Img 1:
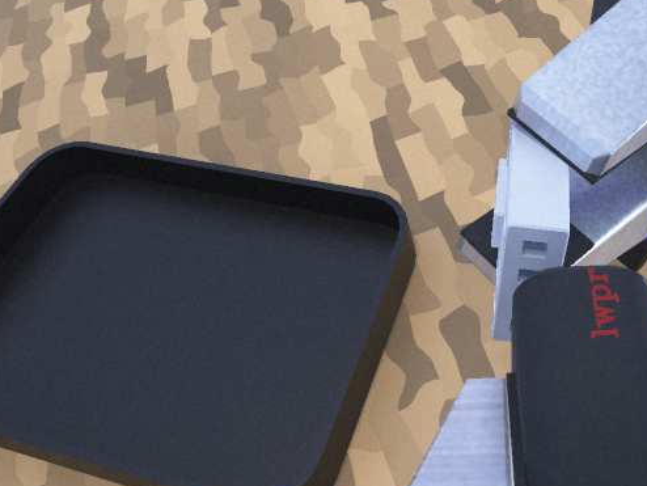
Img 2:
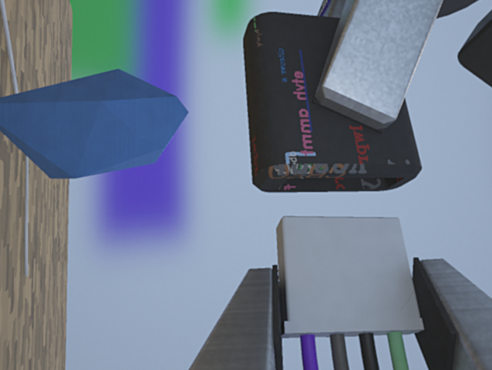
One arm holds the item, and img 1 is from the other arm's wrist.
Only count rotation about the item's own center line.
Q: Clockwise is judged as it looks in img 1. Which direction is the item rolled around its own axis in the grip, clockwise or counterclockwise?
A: Counterclockwise
